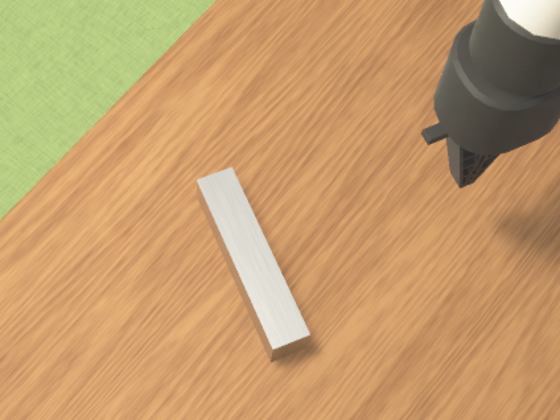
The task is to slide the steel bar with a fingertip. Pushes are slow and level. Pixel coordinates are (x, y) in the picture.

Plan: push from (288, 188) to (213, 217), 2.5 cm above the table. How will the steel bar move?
It slides, and turns counterclockwise by about 25° (seen from above).
